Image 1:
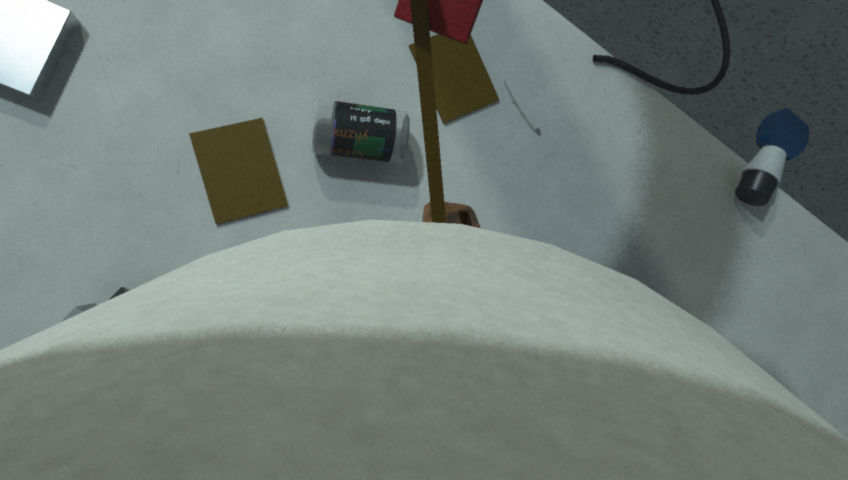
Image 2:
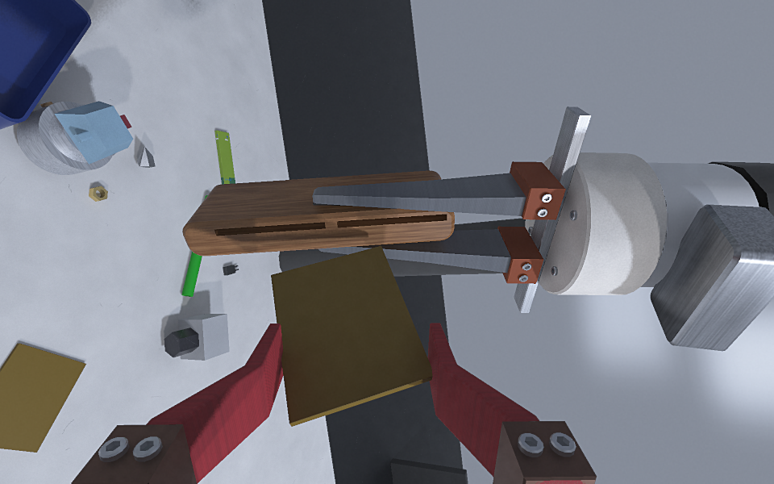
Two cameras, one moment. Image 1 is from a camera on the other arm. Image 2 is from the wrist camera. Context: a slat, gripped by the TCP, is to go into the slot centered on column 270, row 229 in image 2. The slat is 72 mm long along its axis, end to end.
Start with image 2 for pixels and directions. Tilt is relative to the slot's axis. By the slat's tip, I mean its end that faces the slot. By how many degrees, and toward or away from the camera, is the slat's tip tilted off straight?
6 degrees, toward the camera.
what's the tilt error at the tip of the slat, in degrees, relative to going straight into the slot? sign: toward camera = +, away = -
+6°
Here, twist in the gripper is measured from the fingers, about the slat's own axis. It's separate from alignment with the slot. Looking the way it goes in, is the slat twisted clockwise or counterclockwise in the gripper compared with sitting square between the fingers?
It's twisted counterclockwise in the gripper.
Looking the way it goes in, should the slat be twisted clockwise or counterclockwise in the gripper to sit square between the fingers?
It should be twisted clockwise in the gripper.
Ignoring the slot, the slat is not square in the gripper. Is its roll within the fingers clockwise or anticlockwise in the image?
Anticlockwise
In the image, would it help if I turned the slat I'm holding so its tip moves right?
Yes
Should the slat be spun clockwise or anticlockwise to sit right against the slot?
clockwise
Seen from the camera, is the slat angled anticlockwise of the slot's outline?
Yes
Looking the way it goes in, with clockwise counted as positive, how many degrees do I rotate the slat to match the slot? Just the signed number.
+2
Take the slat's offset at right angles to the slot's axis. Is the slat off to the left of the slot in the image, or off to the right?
It's off to the right.
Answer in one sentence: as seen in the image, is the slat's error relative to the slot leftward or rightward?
Its error is rightward.
